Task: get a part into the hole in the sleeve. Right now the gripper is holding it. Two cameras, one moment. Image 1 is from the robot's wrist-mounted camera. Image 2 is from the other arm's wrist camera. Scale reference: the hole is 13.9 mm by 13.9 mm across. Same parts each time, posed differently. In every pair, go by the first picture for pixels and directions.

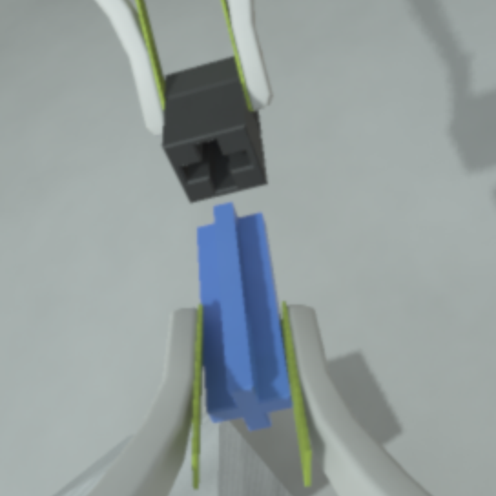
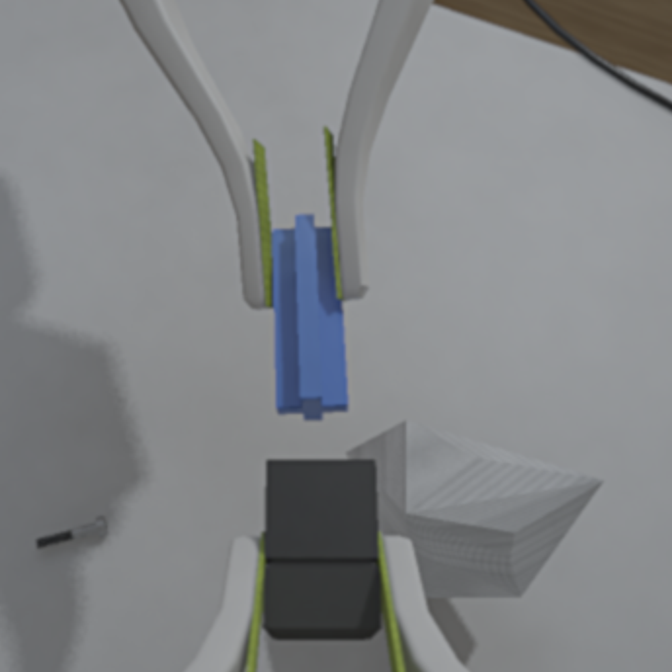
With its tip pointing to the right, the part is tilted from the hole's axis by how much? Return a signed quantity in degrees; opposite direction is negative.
-2
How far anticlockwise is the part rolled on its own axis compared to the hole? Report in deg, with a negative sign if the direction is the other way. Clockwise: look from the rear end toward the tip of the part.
-2
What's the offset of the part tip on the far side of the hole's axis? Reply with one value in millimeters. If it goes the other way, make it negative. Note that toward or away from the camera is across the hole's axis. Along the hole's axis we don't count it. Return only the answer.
4
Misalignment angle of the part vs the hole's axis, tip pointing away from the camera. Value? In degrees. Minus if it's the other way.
0
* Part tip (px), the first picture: (231, 224)
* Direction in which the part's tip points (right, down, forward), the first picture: [-0.07, -0.64, 0.76]

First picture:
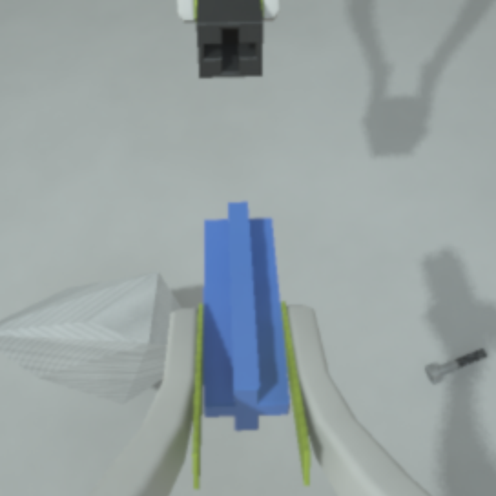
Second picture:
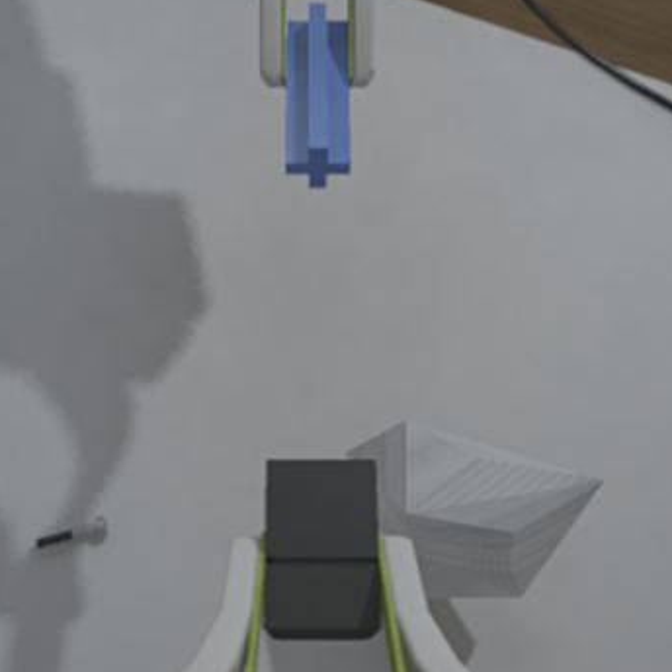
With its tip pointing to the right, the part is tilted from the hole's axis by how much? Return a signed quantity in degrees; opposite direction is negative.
0
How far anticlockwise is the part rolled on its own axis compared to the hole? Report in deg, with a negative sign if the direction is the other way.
0
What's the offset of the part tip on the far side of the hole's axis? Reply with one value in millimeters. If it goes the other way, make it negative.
0
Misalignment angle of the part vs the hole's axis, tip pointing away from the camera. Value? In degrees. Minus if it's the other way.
0
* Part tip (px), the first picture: (238, 224)
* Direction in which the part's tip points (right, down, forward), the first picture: [-0.02, -0.65, 0.76]

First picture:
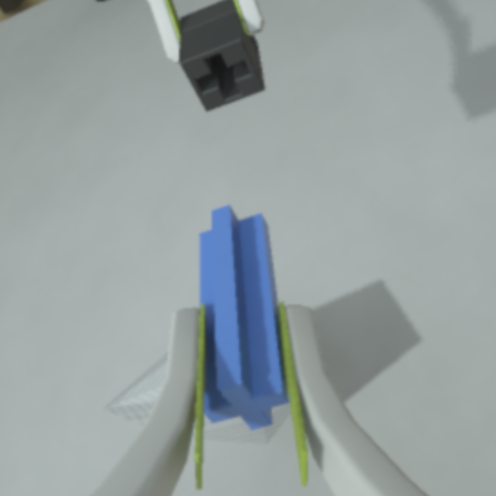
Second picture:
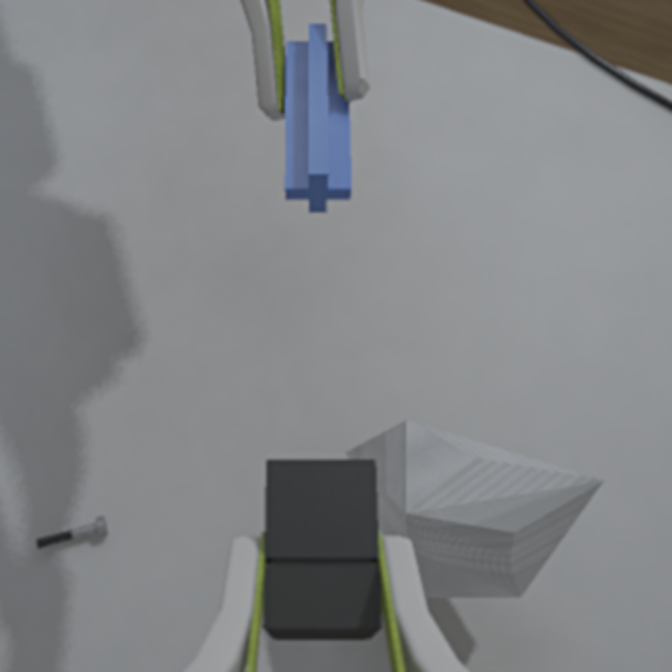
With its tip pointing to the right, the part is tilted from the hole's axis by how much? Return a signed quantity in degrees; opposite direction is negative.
0
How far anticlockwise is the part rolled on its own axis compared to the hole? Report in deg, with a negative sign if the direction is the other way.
0
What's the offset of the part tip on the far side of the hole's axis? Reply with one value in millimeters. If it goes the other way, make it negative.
0
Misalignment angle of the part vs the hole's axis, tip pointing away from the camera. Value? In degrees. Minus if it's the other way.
0
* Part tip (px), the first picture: (233, 228)
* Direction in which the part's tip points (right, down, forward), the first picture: [-0.04, -0.61, 0.79]
